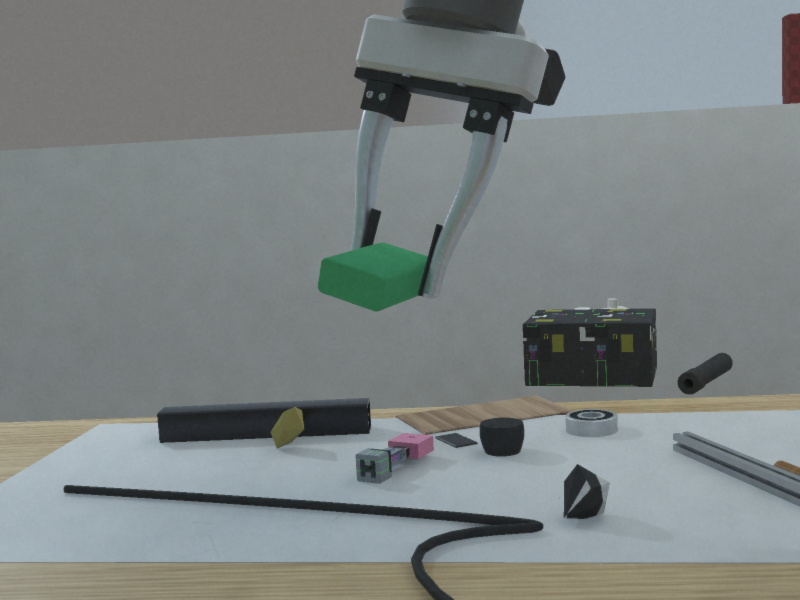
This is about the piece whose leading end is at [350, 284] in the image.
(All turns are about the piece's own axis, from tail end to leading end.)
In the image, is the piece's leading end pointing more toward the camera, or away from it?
Toward
